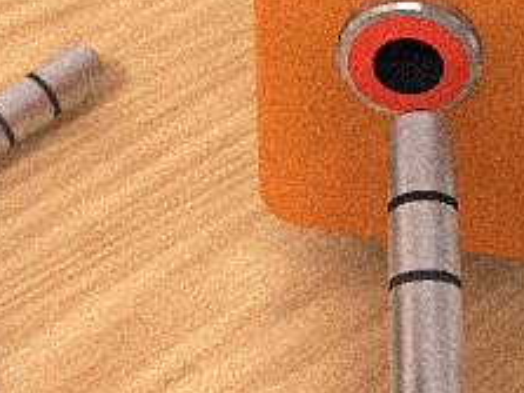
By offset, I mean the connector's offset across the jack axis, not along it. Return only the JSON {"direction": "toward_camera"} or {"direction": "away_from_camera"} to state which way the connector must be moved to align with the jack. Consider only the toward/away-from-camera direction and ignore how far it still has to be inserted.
{"direction": "toward_camera"}
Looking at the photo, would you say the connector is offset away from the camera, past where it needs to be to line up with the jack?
Yes
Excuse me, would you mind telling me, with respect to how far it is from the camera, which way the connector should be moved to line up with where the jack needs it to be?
Nearer the camera
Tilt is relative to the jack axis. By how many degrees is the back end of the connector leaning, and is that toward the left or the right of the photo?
7°, toward the right.
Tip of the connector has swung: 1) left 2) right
1
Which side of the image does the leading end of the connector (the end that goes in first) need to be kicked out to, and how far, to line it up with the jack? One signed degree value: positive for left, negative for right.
-7°
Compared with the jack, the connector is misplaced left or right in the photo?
Right
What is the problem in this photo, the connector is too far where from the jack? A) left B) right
B
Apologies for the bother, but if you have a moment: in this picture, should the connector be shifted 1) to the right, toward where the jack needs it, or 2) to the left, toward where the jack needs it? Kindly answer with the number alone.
2
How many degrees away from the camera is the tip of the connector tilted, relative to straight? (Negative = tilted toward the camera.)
-13°
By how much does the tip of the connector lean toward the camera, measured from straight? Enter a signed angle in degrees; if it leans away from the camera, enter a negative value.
13°
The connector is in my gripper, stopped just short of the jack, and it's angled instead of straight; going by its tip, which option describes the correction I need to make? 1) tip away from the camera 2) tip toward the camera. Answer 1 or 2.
1
